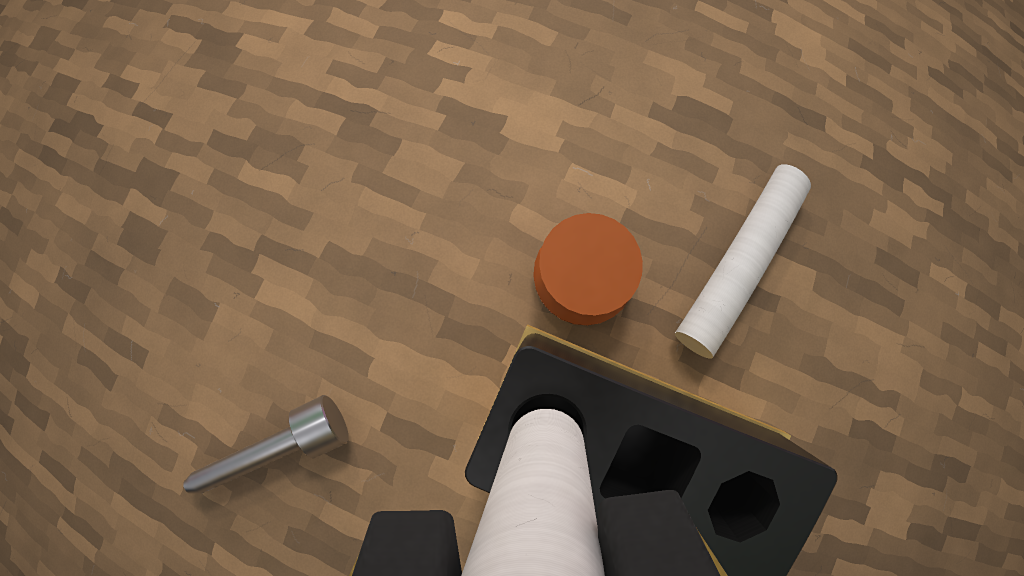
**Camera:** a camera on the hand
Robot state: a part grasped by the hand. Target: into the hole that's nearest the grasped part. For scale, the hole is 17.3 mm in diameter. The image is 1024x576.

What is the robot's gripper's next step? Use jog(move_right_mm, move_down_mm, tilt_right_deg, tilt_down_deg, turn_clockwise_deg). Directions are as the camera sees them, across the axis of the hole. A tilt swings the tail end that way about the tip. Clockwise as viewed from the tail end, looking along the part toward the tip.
jog(0.1, 0.0, 0, 0, 0)
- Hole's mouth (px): [547, 432]
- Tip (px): [546, 445]
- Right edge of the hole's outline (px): [583, 432]
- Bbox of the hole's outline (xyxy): [510, 396, 583, 466]
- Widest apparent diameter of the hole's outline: 73 px
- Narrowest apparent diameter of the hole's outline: 69 px
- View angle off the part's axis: 16°
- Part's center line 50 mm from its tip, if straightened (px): [539, 548]
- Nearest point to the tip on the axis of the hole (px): [546, 445]
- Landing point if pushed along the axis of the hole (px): [546, 432]
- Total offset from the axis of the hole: 0.1 mm
